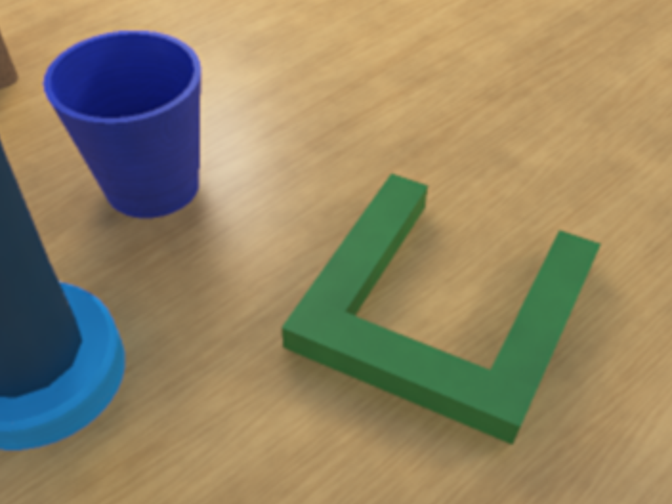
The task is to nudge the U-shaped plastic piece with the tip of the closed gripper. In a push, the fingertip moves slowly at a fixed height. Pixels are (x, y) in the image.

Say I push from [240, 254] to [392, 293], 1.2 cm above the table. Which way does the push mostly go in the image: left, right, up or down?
right

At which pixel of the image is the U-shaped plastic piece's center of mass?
[436, 310]

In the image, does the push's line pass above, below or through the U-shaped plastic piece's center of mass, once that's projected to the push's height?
Through it

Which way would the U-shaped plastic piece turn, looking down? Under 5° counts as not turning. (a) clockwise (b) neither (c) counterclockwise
b
